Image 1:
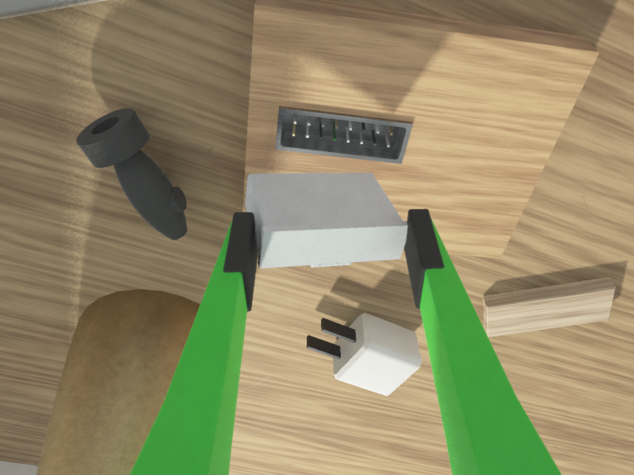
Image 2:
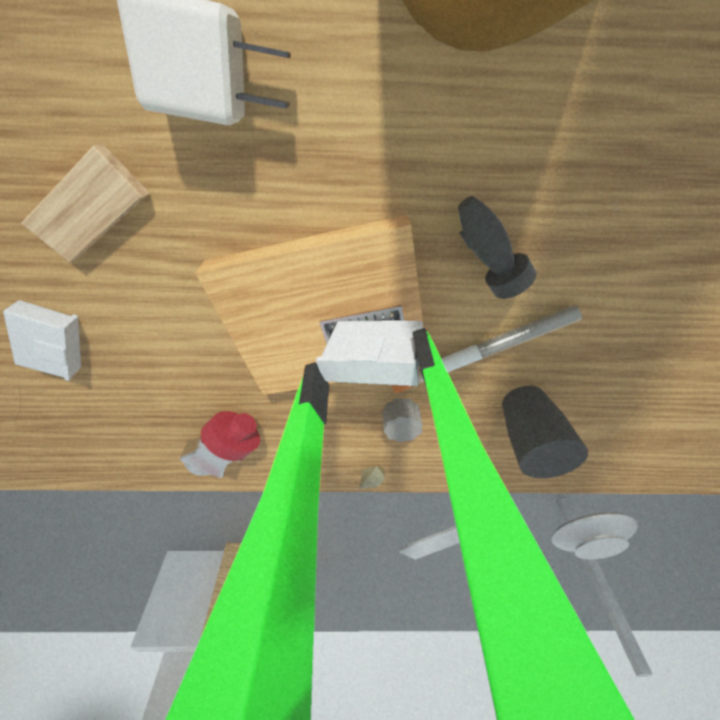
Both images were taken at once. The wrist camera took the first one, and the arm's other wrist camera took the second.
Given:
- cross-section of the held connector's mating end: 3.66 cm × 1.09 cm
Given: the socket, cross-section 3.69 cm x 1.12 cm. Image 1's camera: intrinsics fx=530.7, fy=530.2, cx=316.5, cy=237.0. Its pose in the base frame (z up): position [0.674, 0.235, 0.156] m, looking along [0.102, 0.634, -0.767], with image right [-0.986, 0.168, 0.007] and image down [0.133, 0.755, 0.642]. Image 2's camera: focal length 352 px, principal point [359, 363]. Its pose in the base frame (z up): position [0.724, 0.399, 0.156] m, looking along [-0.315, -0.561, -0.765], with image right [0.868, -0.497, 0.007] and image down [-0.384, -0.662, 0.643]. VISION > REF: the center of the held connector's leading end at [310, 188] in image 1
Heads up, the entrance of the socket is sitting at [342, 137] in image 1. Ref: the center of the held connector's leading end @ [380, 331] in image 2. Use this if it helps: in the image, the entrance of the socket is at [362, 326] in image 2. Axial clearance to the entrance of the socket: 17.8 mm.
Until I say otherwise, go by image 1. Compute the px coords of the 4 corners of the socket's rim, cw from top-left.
[283, 112], [407, 127], [398, 159], [280, 146]
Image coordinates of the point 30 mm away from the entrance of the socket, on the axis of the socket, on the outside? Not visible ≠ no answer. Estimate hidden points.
[347, 194]
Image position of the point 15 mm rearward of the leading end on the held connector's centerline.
[324, 220]
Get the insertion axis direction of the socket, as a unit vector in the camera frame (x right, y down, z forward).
[-0.01, -0.64, 0.77]
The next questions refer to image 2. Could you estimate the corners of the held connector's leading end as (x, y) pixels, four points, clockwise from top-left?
[337, 321], [422, 320], [424, 341], [342, 340]
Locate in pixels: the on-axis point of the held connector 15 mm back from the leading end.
[372, 354]
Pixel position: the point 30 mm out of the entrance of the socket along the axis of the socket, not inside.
[363, 366]
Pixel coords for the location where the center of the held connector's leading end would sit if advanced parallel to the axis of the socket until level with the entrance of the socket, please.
[378, 309]
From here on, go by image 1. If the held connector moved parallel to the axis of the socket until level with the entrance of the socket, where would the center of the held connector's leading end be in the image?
[310, 156]
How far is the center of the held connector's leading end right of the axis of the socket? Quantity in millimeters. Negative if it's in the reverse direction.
-10.2
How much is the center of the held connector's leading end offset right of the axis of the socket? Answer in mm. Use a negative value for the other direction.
-10.2
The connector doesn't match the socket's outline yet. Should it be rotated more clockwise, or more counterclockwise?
It should be rotated more counterclockwise.
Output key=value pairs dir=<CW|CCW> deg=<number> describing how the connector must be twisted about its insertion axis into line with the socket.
dir=CCW deg=1.7
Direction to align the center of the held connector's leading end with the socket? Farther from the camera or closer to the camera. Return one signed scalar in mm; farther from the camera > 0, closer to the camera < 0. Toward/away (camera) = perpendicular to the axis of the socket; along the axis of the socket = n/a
-6.1
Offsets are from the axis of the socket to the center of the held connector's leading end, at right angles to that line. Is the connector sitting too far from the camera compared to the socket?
Yes
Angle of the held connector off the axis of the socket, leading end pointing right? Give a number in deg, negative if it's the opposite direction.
-15.2
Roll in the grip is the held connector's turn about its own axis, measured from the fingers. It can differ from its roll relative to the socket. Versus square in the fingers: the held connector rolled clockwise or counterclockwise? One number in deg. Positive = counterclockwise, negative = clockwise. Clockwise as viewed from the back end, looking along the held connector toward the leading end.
-10.7
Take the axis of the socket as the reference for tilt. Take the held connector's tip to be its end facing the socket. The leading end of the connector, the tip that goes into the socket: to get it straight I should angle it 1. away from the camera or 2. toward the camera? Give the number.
1
